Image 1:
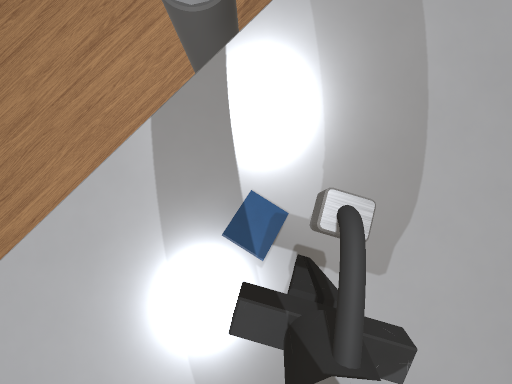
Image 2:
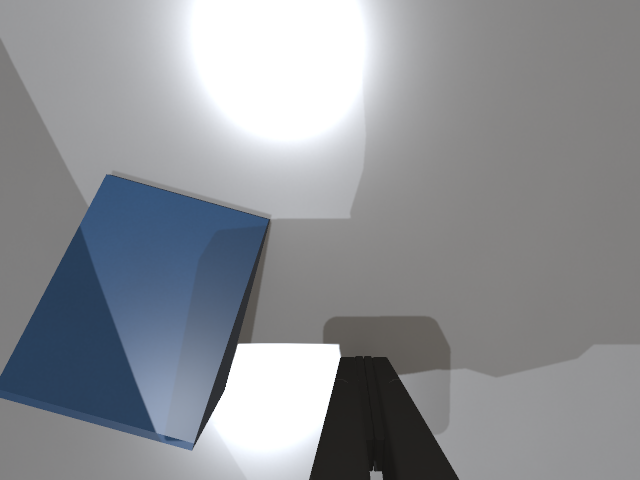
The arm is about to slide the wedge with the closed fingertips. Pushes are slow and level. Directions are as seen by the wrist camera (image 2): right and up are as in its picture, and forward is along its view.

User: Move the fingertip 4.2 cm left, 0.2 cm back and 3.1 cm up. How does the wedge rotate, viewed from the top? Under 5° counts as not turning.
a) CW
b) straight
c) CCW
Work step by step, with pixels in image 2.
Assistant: The push goes from [362, 369] to [223, 269].
In image 2, it goes mostly left.
The center of mass is at [148, 319]. Projected to the push's height, it's at [157, 313].
The push's line passes above the center of mass.
Pushing left, above the center of mass, turns it counterclockwise.
Answer: c

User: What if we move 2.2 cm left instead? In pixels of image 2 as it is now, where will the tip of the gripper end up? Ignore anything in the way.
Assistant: [289, 369]

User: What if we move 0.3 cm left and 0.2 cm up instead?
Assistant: [353, 364]

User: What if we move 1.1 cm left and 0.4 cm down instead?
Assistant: [326, 383]

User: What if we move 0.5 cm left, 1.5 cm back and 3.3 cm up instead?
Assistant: [351, 263]
